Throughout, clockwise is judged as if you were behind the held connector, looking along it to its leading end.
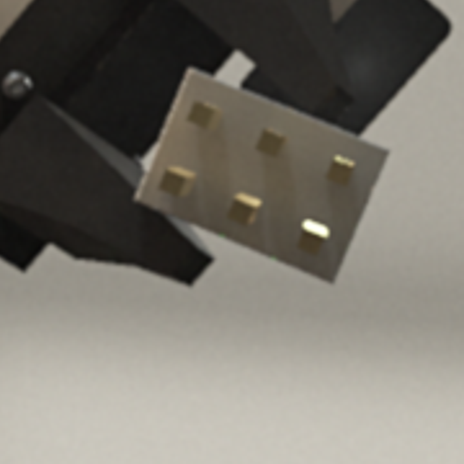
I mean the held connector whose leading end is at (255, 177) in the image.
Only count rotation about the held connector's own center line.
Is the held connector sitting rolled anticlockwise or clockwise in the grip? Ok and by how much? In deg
clockwise, 18°

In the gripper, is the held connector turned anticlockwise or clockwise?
clockwise
